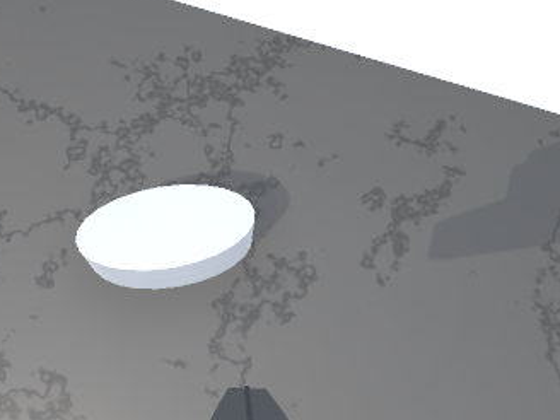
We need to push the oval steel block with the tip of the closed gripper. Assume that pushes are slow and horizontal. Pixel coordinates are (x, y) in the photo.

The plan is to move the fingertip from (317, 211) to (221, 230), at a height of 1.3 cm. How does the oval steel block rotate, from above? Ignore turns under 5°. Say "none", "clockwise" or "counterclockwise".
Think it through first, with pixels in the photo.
In the photo, it goes mostly left.
The center of mass is at (169, 238). Projected to the push's height, it's at (170, 242).
The push's line passes through the center of mass.
Pushing left, through the center of mass, slides it with almost no turn.
Answer: none
